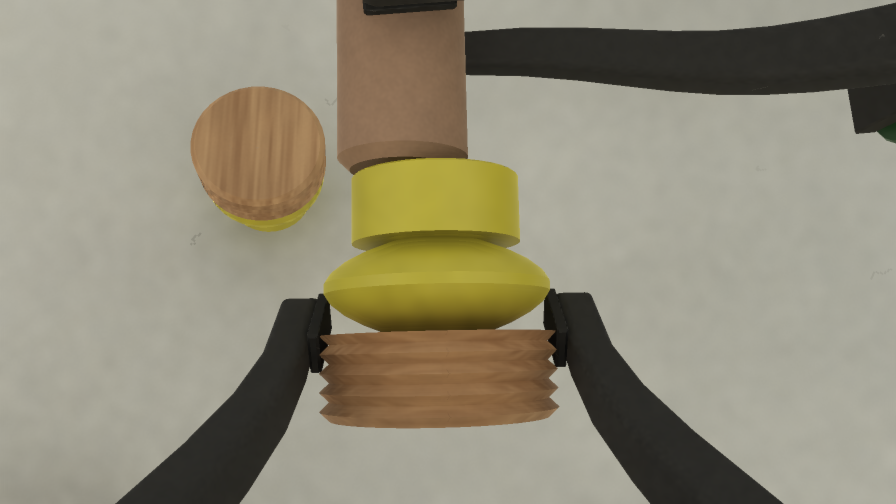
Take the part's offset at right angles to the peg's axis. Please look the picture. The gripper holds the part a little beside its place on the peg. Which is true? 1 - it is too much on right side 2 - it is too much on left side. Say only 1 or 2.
1
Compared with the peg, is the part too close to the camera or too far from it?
Too far
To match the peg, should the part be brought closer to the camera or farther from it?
Closer
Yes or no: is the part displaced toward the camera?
No
